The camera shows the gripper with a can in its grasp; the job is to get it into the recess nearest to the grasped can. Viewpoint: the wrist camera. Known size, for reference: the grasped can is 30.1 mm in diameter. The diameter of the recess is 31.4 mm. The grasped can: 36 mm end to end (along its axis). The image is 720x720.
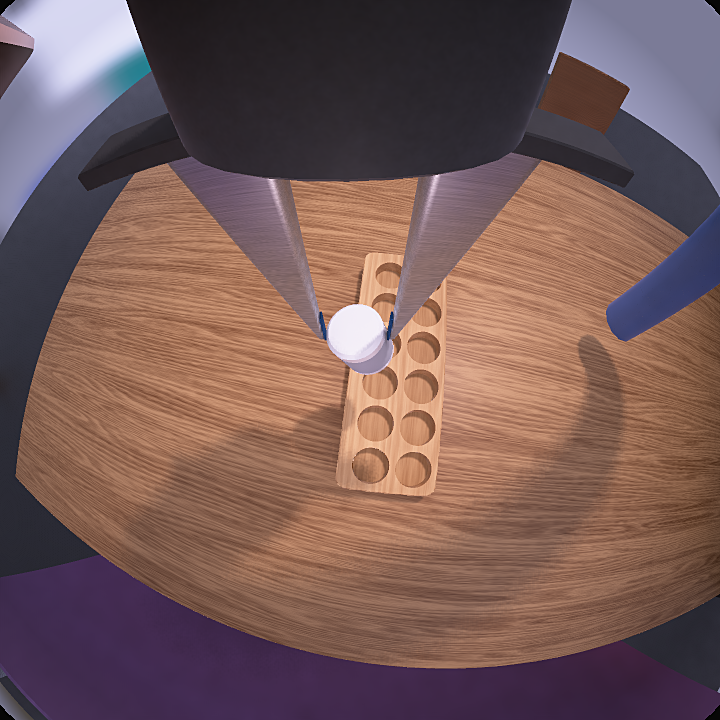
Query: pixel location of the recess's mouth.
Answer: (380, 382)

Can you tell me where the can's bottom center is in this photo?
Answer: (369, 351)

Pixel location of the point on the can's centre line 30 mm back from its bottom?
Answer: (355, 333)

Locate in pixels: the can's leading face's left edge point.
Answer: (348, 352)

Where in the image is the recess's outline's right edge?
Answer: (398, 381)

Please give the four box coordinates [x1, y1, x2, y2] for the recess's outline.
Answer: [362, 364, 398, 399]

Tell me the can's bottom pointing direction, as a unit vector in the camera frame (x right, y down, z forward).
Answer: [0.26, 0.27, 0.93]

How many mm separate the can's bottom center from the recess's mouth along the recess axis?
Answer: Hard to tell from nearly end-on: probably 80 to 108 mm. A look from the side would help.

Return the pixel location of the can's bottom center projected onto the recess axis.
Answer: (386, 349)

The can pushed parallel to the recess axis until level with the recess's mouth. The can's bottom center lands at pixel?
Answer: (368, 382)

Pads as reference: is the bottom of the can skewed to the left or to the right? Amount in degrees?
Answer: Right, 15°

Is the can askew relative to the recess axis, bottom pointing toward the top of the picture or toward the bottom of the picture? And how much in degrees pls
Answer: 0°

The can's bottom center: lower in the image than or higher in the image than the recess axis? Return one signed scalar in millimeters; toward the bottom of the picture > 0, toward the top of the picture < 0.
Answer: 0.7

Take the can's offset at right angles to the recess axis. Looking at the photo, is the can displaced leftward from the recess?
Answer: Yes

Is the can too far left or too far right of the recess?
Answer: left

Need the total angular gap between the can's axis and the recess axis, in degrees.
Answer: 14°
